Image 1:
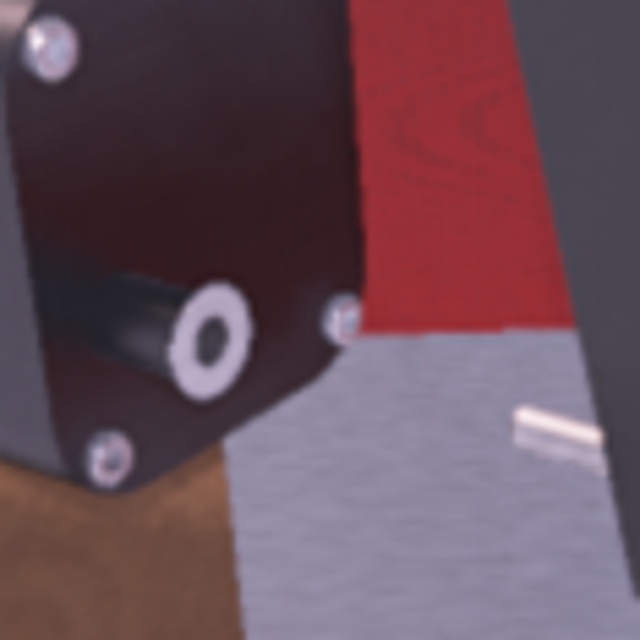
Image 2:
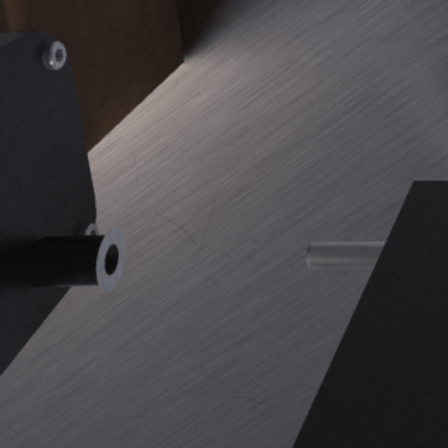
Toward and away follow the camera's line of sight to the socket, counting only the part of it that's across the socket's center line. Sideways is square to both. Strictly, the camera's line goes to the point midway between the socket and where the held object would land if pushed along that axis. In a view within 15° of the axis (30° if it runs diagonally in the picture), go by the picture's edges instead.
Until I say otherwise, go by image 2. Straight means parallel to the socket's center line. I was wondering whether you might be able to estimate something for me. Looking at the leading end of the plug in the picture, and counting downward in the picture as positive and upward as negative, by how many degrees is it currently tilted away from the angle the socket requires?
-2°
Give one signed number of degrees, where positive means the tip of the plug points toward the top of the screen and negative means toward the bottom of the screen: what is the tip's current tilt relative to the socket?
2
